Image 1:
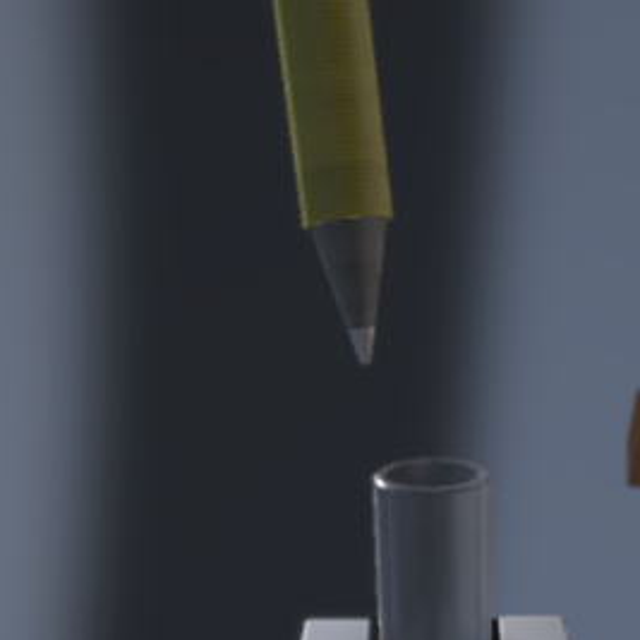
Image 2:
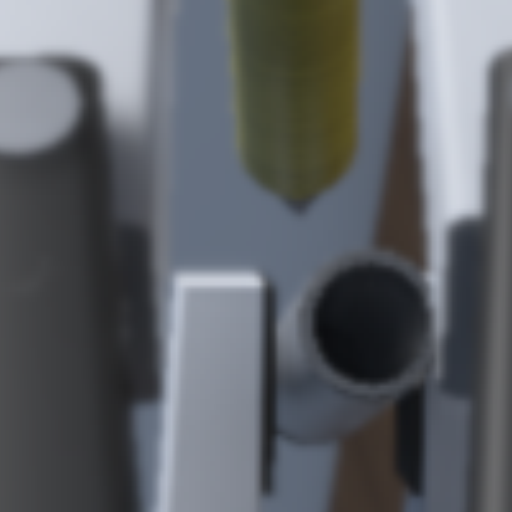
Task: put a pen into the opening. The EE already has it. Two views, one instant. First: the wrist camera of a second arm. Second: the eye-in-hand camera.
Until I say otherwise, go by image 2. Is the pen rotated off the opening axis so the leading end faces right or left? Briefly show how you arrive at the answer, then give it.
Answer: Leading end at [298, 211]
30 mm back along its center line: [295, 51]
If it were straight, that would be at [338, 142]
The difference has a component of 41.9 px left
At about 14.06 px/mm, that's 41.9 / 14.06 = 3.0 mm
Its tail end leans asin(3.0 / 30) = 6° that way, so its leading end points right
So: Right
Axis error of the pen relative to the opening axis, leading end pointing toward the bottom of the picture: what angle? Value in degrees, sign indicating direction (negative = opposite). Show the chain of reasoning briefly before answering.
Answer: Leading end at [298, 211]
30 mm back along its center line: [295, 51]
If it were straight, that would be at [338, 142]
The difference has a component of 92.5 px toward the top of the picture
At about 14.13 px/mm, that's 92.5 / 14.13 = 6.5 mm
Its tail end leans asin(6.5 / 30) = 13° that way, so its leading end points toward the bottom of the picture
So: 13
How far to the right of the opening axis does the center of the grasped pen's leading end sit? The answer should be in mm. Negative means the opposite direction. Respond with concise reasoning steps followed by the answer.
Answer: Leading end at [298, 211], opening at [370, 323]
Gap along the axis ≈ 10.1 mm
Pushed straight in, it lands at [287, 230]
Its miss has a component of 83.3 px left
Scale that way ≈ 11.82 px/mm
Offset = 83.3 / 11.82 = 7.0 mm
So: -7.0
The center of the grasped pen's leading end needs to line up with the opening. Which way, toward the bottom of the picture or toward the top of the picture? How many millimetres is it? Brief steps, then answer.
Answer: Leading end at [298, 211], opening at [370, 323]
Gap along the axis ≈ 10.1 mm
Pushed straight in, it lands at [287, 230]
Its miss has a component of 92.0 px toward the top of the picture
Scale that way ≈ 12.21 px/mm
Offset = 92.0 / 12.21 = 7.5 mm
So: 7.5 mm down
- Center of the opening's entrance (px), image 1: [432, 473]
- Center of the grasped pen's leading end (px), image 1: [365, 362]
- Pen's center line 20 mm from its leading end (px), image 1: [340, 164]
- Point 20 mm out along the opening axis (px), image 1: [428, 274]
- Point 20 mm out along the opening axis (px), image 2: [402, 291]
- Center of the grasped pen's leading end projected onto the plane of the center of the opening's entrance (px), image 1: [369, 455]
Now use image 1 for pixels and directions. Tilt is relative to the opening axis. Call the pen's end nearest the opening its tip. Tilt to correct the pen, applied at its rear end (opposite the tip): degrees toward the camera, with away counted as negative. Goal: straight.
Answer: 13°
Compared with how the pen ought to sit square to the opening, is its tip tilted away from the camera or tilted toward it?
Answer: Toward it
